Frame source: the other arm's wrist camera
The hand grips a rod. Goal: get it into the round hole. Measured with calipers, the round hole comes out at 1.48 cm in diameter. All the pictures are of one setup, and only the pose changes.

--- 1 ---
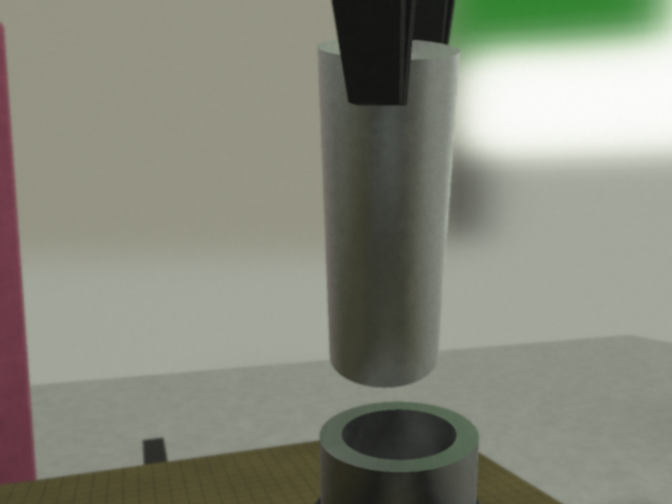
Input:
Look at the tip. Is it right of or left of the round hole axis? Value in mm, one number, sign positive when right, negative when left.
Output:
-2.1
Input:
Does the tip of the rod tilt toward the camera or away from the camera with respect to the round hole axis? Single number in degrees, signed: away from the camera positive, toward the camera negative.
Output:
+16.9
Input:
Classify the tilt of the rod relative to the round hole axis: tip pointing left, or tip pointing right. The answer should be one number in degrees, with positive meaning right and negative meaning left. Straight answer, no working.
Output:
-0.7
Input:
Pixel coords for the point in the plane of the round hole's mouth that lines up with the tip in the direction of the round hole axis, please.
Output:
x=383, y=417

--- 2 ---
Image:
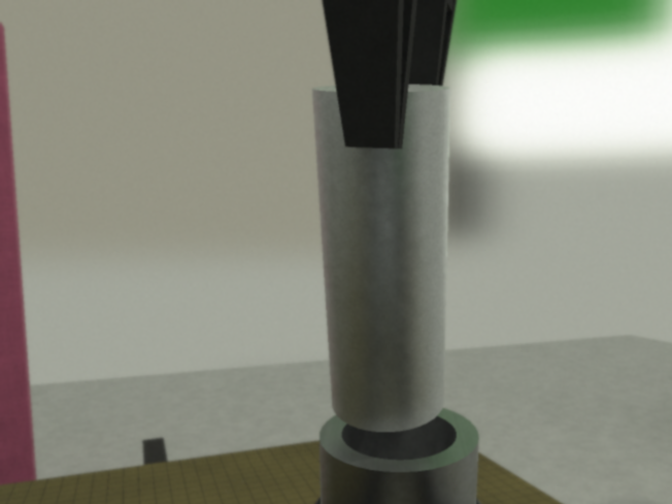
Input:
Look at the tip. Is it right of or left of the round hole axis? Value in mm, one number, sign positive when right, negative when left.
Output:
-1.5
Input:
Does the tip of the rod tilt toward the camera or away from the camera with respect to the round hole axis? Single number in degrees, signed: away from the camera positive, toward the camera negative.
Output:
+9.0
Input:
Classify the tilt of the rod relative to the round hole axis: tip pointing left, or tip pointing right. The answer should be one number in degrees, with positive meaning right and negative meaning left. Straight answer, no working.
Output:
+1.3
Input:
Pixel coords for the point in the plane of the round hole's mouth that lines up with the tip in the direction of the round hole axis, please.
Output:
x=387, y=429

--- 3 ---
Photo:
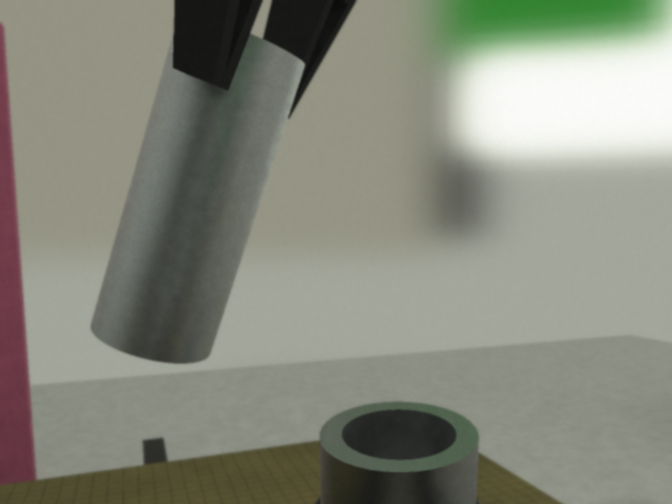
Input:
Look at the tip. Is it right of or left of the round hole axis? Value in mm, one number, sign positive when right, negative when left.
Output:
-30.1
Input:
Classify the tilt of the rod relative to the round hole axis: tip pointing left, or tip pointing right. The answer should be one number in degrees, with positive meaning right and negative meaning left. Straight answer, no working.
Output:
-20.0
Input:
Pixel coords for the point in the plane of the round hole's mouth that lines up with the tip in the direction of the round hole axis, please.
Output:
x=160, y=424

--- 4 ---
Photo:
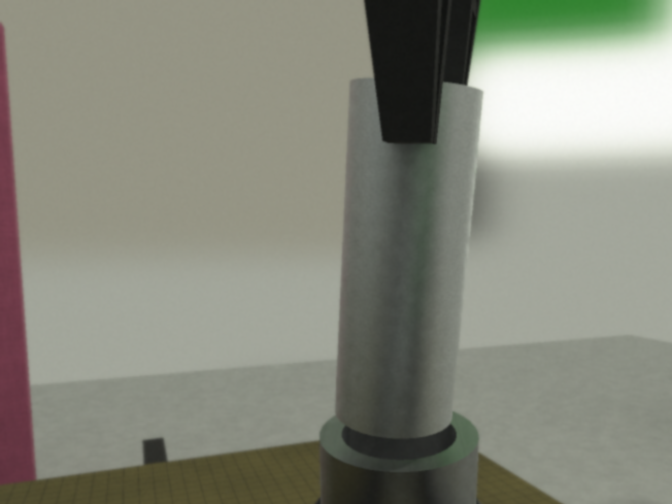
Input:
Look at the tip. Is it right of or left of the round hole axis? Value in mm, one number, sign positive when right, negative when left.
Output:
-0.7
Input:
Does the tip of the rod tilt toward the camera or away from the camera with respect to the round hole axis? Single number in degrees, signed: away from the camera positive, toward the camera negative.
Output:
+0.5
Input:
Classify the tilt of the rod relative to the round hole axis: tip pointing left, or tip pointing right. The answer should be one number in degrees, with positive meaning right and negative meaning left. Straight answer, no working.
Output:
-3.3
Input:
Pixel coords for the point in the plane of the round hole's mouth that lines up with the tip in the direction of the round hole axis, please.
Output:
x=393, y=442

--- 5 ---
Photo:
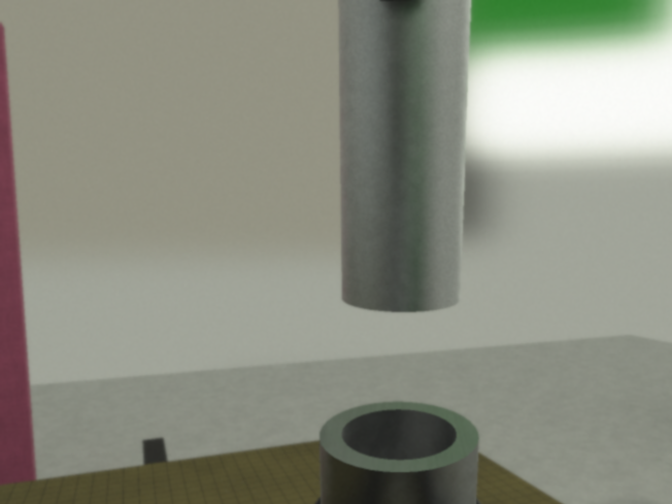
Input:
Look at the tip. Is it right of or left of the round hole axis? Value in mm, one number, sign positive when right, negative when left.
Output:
0.0
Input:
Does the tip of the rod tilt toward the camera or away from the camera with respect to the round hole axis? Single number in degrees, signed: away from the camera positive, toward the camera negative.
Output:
0.0
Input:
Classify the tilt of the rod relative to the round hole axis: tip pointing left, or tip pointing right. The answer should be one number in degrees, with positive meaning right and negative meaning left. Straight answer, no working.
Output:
0.0
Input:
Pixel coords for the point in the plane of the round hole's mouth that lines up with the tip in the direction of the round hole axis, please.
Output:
x=399, y=432

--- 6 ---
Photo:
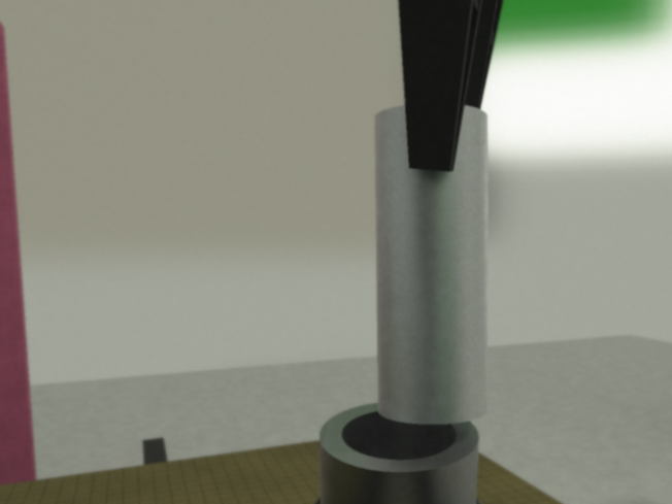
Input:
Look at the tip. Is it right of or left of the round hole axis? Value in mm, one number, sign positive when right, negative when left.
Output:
+4.3
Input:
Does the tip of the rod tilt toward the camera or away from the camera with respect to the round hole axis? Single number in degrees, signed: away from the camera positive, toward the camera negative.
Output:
-9.5
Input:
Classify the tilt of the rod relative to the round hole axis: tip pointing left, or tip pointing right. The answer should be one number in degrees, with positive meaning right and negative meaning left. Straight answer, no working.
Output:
+1.5
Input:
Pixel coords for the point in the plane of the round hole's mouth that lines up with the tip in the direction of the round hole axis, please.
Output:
x=432, y=424

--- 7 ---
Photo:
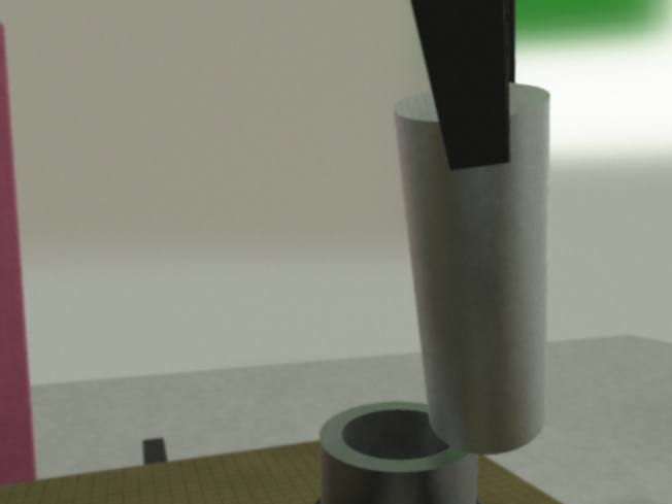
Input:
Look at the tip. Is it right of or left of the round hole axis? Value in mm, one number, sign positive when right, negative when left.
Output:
+10.9
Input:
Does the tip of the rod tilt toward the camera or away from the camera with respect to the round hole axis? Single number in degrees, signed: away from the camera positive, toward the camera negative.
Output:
+17.7
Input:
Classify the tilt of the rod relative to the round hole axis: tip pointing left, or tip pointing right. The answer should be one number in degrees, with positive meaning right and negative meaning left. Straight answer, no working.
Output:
+5.7
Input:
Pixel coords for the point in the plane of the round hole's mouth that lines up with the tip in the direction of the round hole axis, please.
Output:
x=485, y=441

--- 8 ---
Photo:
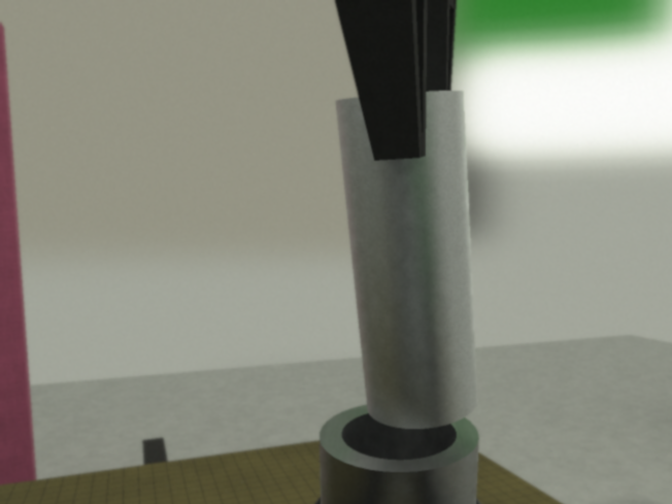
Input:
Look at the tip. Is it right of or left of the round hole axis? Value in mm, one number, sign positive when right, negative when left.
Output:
+2.9
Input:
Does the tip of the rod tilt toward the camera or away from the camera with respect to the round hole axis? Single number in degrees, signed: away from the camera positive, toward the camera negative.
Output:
+3.2
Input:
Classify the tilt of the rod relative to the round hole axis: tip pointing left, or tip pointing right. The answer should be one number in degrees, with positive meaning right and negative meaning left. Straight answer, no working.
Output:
+5.1
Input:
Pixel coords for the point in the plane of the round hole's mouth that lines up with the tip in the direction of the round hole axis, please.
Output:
x=421, y=426
